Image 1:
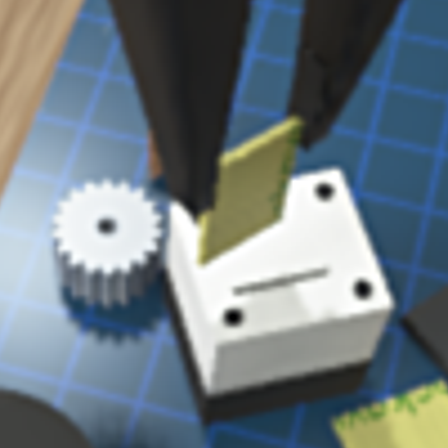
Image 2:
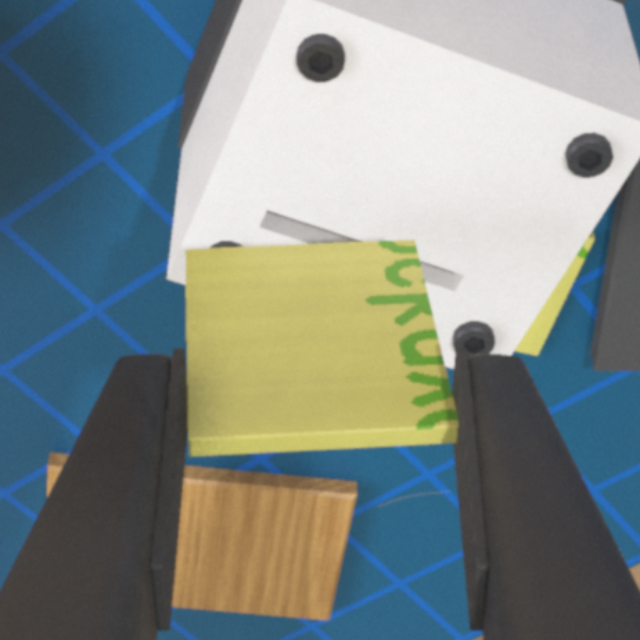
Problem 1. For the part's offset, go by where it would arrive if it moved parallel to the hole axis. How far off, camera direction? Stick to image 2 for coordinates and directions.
9.1 mm too close to the camera.

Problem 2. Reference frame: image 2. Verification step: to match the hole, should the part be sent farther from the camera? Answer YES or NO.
YES

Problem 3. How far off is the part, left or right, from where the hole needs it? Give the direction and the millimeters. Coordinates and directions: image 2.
6.8 mm left

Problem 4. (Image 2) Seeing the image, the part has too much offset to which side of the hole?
The left

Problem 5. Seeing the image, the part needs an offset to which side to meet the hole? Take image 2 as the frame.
The right

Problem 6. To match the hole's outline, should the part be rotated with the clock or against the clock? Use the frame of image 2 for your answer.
with

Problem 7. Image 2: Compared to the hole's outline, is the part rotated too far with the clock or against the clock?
against

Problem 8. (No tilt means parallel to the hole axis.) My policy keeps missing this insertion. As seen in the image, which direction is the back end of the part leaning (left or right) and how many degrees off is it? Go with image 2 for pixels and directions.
Right, 4.5 degrees

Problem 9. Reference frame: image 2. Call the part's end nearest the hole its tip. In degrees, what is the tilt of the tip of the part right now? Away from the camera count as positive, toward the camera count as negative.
+5.3°

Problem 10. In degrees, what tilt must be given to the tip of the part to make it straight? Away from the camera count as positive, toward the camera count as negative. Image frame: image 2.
-5.3°

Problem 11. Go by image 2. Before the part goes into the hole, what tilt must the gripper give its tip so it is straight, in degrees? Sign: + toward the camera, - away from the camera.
+5.3°
